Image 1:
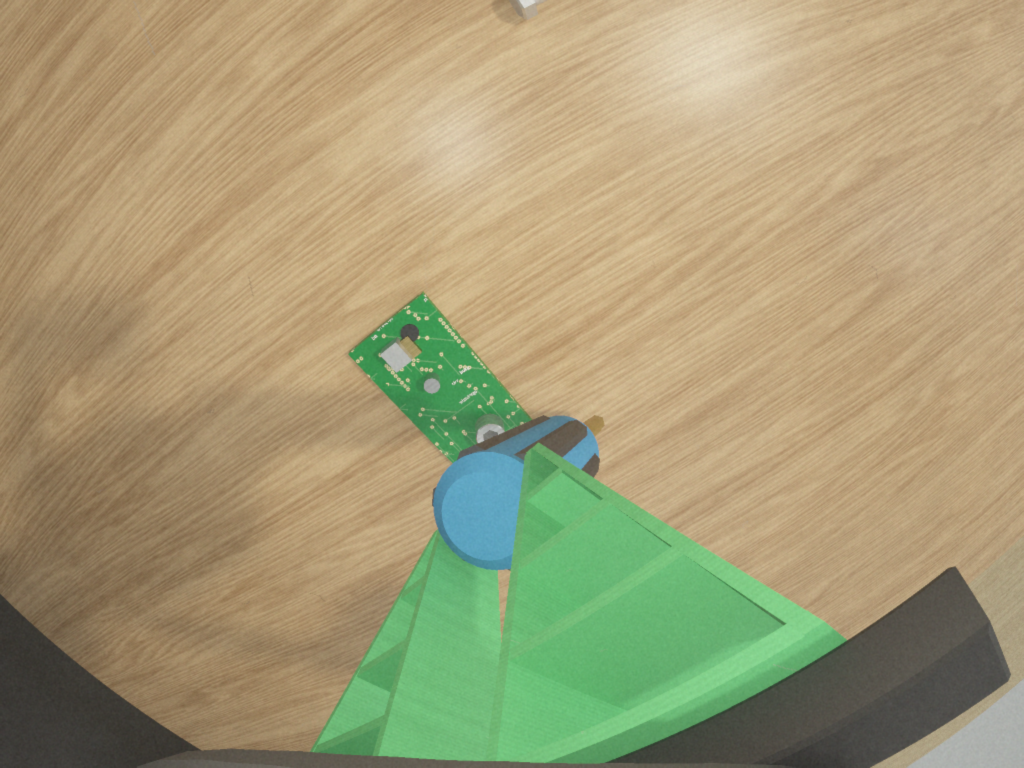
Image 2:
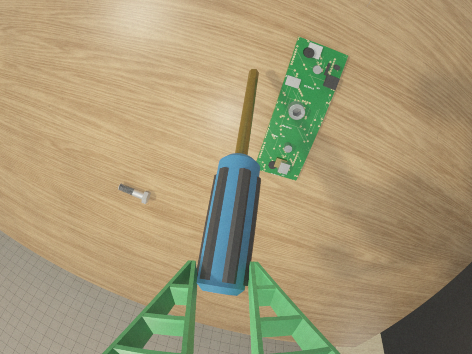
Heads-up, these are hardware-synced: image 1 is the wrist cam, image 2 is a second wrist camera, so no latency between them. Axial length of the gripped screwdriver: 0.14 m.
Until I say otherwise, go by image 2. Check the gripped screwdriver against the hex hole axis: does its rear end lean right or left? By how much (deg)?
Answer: 3° left
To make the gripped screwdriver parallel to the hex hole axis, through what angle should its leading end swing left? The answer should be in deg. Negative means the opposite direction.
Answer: +3
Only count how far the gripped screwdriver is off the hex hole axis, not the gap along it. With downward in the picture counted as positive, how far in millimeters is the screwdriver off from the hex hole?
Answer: -29.7 mm
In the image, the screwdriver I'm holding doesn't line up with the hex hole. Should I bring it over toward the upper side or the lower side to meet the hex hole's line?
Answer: lower
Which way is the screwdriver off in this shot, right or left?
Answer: It's off to the left.
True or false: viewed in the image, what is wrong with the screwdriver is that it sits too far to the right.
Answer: False
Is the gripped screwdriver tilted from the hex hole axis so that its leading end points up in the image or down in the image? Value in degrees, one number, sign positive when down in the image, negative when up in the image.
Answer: -31
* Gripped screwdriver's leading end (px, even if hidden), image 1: (596, 422)
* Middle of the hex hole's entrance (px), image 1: (490, 437)
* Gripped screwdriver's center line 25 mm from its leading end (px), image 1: (587, 430)
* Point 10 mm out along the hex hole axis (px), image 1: (492, 450)
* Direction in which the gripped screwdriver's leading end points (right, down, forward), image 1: [0.29, -0.05, 0.96]
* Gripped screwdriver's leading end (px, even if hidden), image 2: (254, 71)
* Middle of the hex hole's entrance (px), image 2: (297, 112)
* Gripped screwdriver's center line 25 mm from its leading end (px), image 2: (250, 96)
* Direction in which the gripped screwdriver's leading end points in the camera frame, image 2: [0.14, -0.89, 0.43]
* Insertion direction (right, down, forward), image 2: [0.11, -0.54, 0.83]
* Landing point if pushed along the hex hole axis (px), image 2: (254, 70)
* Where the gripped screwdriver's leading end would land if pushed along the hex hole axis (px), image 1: (594, 417)
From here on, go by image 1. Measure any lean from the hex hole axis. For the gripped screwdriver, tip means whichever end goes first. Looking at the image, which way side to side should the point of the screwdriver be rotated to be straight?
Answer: Left
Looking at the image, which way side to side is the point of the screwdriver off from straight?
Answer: Right
